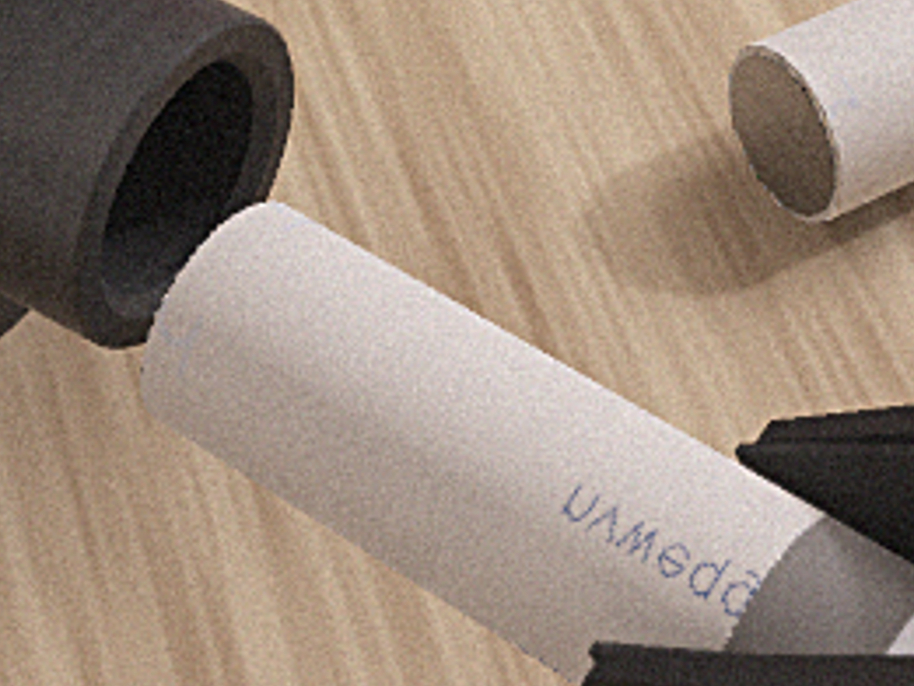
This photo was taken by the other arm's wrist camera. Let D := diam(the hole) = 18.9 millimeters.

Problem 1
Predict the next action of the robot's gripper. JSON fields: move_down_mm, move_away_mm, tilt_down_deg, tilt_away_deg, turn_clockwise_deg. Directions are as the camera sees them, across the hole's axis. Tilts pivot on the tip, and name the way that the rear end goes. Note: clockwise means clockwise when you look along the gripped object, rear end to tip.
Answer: {"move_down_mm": -7.1, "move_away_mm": -4.0, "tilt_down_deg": -3, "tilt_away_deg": 2, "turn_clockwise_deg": 0}
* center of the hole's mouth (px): x=192, y=186
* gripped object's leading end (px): x=219, y=310
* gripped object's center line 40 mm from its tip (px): x=671, y=582
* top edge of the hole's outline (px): x=251, y=73
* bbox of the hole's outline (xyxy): [111, 68, 267, 302]
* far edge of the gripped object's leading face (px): x=267, y=333
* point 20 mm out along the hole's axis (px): x=418, y=301
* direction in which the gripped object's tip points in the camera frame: [-0.81, -0.41, 0.42]
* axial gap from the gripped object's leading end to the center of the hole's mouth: 0.48 cm
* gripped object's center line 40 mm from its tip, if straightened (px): x=691, y=558
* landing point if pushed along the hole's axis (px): x=168, y=283
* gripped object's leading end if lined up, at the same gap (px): x=244, y=212
